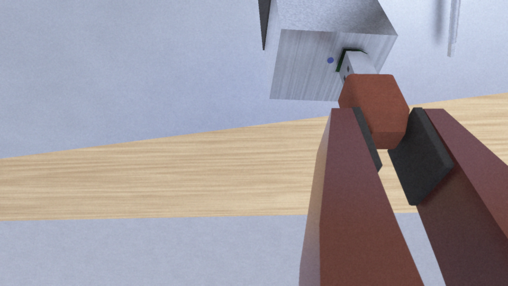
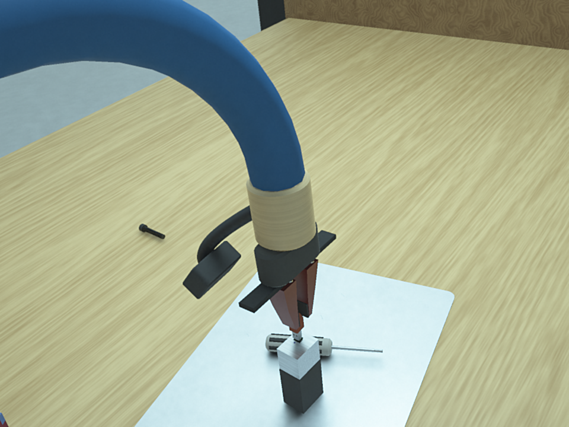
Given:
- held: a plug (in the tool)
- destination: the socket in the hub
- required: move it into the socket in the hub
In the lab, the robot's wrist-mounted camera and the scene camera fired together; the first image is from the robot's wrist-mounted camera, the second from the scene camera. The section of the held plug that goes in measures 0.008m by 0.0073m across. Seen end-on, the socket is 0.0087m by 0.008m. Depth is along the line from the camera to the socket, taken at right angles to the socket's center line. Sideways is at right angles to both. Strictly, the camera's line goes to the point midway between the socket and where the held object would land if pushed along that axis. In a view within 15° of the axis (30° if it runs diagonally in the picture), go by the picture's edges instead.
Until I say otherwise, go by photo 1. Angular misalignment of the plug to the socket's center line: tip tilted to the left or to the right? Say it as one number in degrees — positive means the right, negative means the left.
0

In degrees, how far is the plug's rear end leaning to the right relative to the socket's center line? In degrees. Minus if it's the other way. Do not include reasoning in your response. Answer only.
0
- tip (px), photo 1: x=353, y=62
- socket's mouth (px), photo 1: x=351, y=61
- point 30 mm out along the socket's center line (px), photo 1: x=379, y=134
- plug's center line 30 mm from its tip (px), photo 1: x=383, y=137
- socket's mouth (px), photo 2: x=298, y=338
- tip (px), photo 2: x=297, y=337
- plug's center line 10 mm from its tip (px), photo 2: x=297, y=330
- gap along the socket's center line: 1.7 mm
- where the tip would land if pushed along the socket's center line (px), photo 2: x=297, y=338
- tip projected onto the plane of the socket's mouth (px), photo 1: x=352, y=58

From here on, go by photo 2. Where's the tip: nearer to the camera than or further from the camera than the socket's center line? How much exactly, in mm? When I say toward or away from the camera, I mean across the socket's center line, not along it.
further, 0.6 mm
